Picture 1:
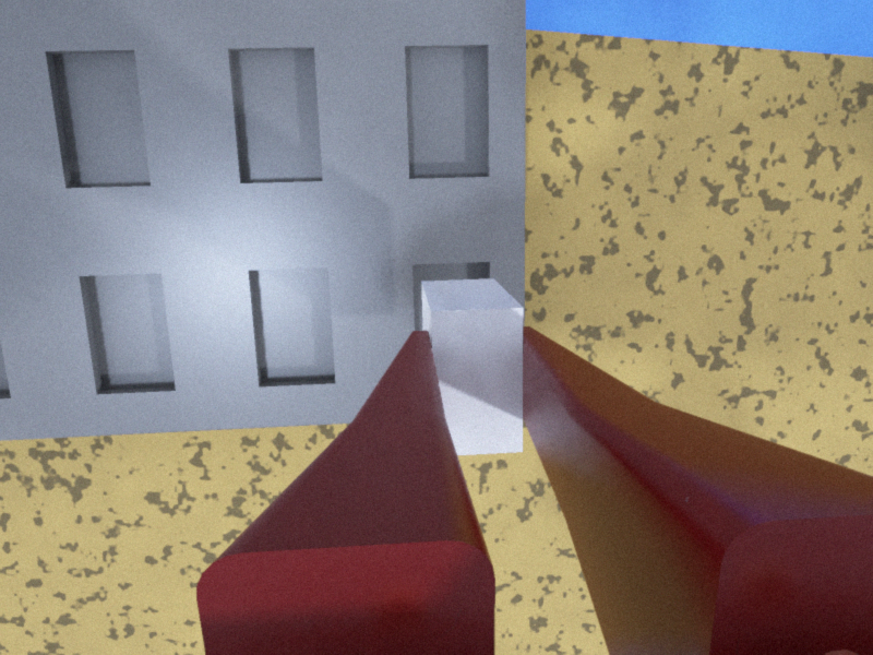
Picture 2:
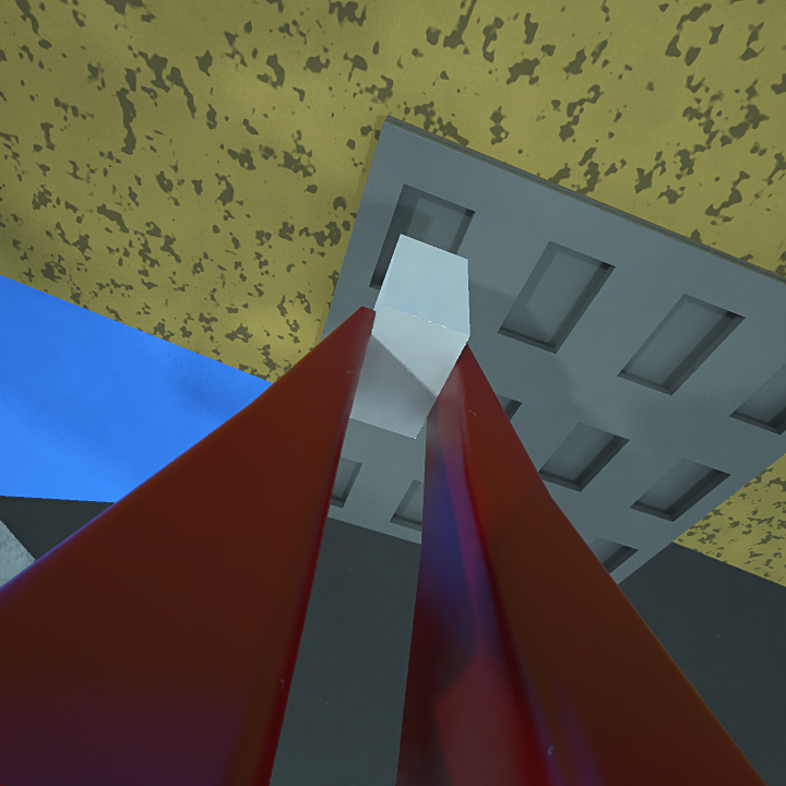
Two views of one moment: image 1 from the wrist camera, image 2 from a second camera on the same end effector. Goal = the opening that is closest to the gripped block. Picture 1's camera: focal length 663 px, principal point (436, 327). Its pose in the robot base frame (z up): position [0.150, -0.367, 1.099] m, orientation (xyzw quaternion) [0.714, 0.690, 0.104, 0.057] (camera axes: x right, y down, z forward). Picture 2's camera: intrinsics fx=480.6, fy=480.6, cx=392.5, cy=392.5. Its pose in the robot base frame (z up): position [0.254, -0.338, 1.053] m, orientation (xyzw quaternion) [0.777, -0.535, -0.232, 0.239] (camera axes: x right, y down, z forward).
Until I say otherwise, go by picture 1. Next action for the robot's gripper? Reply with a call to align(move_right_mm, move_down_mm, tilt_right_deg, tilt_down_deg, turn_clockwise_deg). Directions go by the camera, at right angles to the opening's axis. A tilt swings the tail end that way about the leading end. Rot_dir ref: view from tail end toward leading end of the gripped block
align(0.9, 1.7, 0, 0, 0)
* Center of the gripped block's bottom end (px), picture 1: (458, 339)
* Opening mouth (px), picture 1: (452, 321)
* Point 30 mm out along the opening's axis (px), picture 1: (463, 347)
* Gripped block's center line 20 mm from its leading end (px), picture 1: (467, 359)
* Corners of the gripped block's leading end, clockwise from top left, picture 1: (421, 281), (493, 278), (494, 394), (425, 397)
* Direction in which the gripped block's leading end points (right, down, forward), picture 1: [-0.07, -0.23, 0.97]
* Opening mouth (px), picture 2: (418, 251)
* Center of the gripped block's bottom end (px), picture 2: (413, 297)
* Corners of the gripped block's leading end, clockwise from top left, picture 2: (400, 233), (467, 259), (424, 351), (365, 331)
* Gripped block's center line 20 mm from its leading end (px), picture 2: (407, 335)
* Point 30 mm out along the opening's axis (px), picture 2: (411, 294)
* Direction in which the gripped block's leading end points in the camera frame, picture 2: [0.11, -0.62, 0.78]
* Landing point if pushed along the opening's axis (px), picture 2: (419, 257)
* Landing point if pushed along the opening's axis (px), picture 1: (449, 316)
